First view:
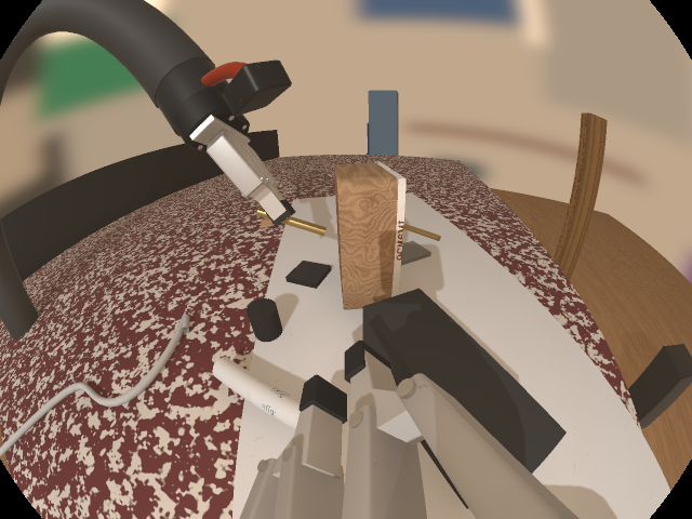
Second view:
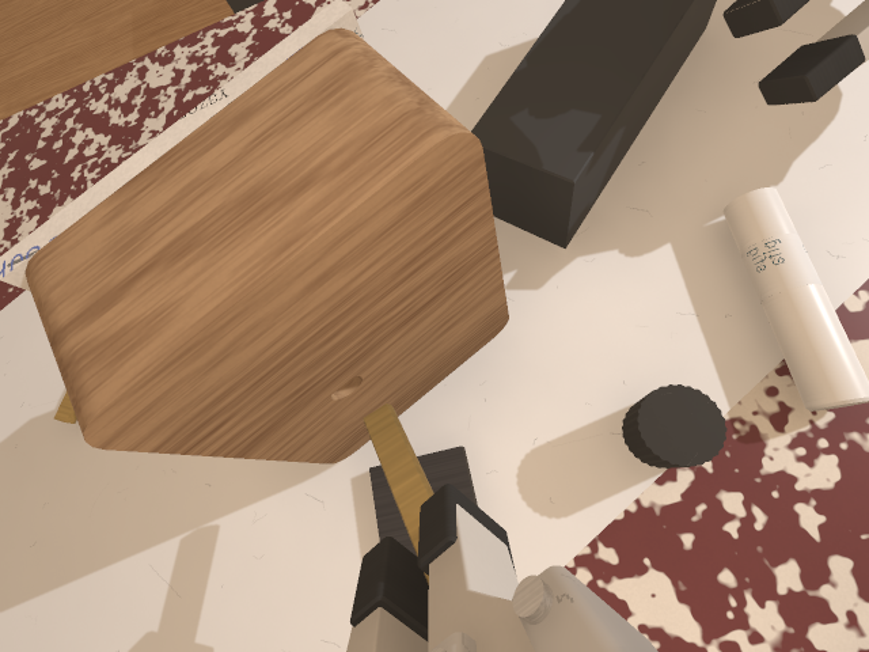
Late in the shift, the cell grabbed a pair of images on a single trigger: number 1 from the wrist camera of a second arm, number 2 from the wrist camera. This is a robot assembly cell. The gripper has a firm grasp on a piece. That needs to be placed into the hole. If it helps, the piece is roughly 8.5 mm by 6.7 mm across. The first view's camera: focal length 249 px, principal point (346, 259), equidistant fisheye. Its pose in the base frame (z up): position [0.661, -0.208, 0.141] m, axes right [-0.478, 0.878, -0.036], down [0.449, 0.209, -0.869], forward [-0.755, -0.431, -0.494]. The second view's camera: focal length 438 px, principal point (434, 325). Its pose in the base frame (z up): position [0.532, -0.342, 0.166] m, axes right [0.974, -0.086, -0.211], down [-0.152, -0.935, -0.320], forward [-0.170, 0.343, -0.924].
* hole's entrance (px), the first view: (337, 228)
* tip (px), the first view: (325, 231)
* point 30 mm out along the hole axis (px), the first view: (304, 230)
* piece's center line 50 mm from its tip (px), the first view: (272, 215)
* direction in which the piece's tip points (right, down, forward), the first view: [0.95, 0.29, 0.13]
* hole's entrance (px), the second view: (347, 388)
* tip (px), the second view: (378, 414)
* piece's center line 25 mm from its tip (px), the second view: (414, 497)
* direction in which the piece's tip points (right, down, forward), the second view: [-0.41, -0.60, 0.69]
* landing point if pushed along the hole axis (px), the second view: (356, 382)
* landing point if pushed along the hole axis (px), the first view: (338, 230)
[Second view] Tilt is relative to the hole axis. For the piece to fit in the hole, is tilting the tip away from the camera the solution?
No
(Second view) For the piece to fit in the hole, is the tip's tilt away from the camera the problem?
Yes
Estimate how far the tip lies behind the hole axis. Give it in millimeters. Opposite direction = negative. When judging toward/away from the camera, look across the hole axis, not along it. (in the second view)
+0.5
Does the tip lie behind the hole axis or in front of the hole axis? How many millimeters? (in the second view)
behind, 0.5 mm
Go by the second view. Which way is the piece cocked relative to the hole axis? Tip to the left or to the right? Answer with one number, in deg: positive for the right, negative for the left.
+9
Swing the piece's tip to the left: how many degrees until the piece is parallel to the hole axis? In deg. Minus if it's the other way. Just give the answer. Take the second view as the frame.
+9
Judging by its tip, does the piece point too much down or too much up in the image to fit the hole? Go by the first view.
down
